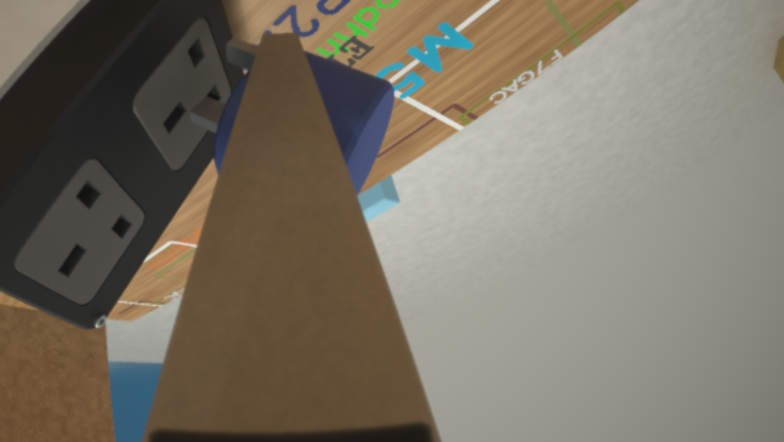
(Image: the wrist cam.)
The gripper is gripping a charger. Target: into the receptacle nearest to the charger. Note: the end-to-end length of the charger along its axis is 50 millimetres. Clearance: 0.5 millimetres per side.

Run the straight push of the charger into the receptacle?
Not yet. Turn the charger 16° counterclockwise, as seen from its tail end. Move the charger 3.9 mm toward the bottom of the picture and 0.7 mm to the near side. Then guide it straight in.
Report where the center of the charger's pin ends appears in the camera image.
(212, 94)
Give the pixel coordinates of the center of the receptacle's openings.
(189, 98)
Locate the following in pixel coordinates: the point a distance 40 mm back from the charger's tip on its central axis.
(332, 144)
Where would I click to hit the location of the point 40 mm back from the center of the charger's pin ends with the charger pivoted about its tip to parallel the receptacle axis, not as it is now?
(331, 141)
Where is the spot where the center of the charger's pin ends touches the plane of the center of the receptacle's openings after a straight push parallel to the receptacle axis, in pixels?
(194, 87)
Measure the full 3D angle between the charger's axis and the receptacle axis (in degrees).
2°
